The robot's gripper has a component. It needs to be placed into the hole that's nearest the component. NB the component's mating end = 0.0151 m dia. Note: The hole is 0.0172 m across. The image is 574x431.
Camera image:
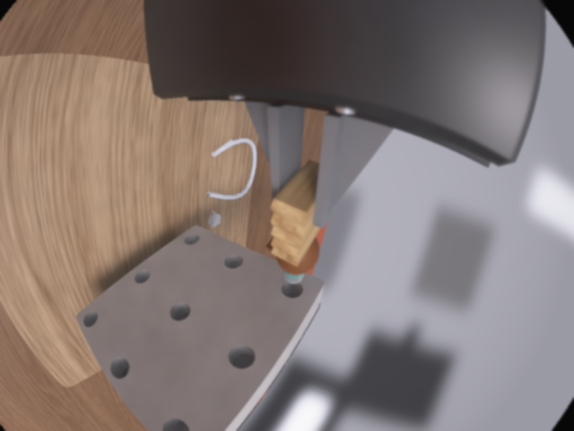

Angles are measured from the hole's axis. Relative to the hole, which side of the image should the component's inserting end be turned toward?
Right

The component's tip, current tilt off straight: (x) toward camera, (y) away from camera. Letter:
y

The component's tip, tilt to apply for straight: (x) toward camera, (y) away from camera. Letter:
x

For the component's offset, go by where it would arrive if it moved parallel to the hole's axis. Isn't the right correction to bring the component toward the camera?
Yes
